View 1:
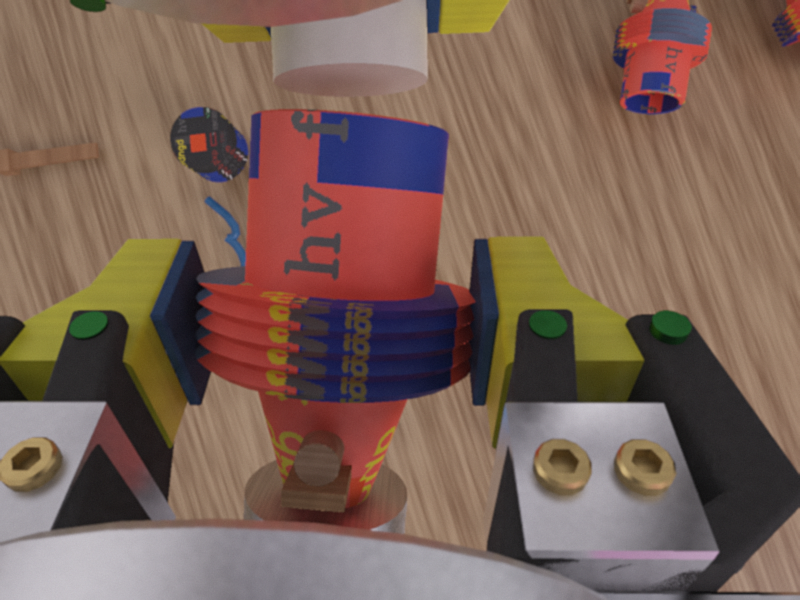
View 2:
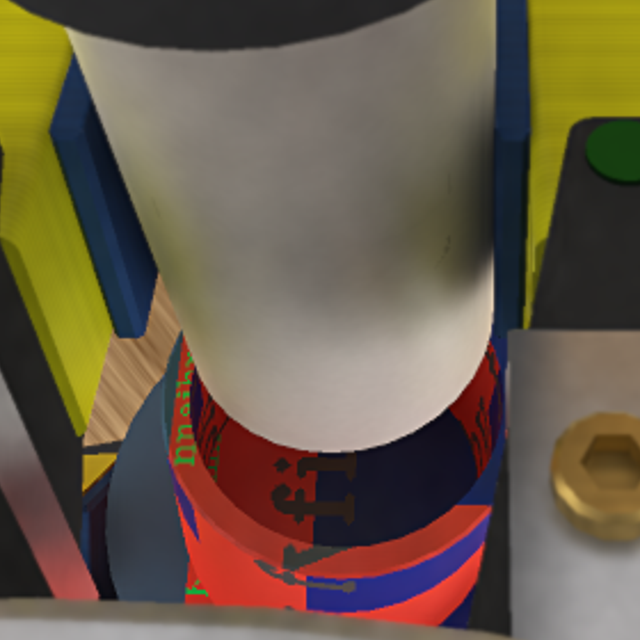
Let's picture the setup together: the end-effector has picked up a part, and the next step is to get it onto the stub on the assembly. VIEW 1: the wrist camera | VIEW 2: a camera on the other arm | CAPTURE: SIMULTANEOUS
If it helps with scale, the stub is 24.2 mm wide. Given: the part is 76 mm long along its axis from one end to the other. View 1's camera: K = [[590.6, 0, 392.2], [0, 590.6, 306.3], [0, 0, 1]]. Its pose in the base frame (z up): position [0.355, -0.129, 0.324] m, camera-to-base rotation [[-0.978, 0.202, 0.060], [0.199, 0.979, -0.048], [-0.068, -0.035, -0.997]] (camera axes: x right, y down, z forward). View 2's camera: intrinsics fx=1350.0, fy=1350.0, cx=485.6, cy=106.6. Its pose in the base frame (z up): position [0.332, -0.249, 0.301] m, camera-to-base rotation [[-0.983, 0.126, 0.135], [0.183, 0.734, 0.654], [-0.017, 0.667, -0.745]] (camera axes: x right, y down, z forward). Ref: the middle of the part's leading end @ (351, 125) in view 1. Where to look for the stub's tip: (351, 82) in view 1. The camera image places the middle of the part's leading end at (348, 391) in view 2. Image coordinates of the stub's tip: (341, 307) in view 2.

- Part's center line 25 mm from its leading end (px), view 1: (340, 285)
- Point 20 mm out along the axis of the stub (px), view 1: (355, 209)
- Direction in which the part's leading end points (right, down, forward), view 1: [0.08, -0.98, -0.18]
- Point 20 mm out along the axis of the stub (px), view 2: (360, 413)
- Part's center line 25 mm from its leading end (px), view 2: (342, 499)
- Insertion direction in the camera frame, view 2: [0.00, -0.60, -0.80]
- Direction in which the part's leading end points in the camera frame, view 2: [0.11, -0.59, -0.80]
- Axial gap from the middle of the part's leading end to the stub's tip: 7.2 mm
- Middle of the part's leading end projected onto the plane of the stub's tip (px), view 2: (341, 351)
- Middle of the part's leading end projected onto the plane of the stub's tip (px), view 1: (349, 76)
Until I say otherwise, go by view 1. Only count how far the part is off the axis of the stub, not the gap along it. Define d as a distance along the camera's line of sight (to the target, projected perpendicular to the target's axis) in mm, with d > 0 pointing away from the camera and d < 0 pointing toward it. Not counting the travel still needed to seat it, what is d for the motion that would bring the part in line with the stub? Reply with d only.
3.8
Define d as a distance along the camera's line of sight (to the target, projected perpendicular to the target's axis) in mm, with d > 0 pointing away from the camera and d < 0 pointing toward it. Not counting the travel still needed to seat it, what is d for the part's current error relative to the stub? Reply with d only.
-3.8
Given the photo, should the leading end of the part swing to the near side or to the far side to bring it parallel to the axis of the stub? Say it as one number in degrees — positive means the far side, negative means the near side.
1
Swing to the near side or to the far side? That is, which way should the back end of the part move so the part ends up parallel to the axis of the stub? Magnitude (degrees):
1° to the near side
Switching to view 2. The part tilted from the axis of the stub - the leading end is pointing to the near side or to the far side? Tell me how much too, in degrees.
2° to the near side
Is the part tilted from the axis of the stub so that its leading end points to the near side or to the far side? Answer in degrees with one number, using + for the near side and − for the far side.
2
